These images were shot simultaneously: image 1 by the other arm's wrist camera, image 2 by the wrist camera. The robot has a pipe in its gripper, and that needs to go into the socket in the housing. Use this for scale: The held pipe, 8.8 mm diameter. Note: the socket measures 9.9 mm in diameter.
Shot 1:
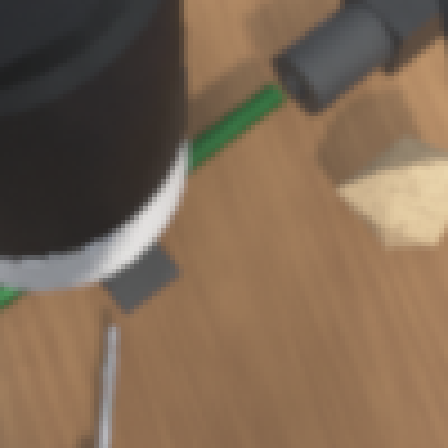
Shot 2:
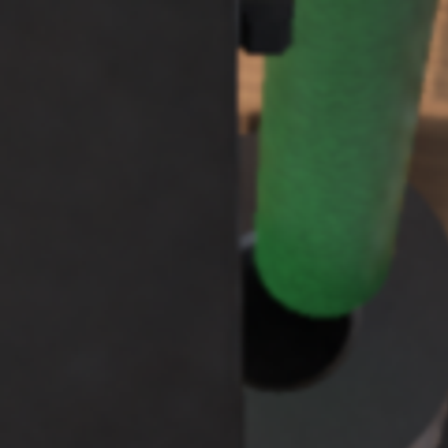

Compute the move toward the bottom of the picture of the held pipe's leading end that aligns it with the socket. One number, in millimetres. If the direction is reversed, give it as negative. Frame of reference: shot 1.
1.9
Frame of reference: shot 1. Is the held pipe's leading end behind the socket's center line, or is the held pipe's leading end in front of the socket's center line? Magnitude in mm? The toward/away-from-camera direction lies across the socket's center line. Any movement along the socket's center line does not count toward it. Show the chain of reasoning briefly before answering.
Shot 1: tip at (277, 92), socket at (295, 85)
Shot 2: tip at (323, 248), socket at (278, 309)
Let g be the gap along the axis, d the offset away from shot 1's camera, and s the offset downward in shot 1
s ≈ -1.9 mm
In shot 1 it looks 6.2 mm out along the axis: 0.94 g + 0.35 d = 6.2
In shot 2 it looks 4.0 mm out along the axis: 0.28 g + 0.93 d + 0.24 s = 4.0
Solving: g = 5.4 mm, d = 3.2 mm
=> behind, 3.2 mm
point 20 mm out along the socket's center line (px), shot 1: (249, 120)
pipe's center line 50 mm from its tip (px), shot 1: (157, 180)
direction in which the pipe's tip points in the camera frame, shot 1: [0.79, -0.55, 0.29]
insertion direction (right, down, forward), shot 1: [0.79, -0.55, 0.29]
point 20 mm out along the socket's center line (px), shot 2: (285, 211)
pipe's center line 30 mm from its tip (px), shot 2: (343, 79)
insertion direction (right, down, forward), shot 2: [-0.04, 0.47, 0.88]
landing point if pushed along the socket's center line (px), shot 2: (321, 274)
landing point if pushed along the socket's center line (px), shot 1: (289, 83)
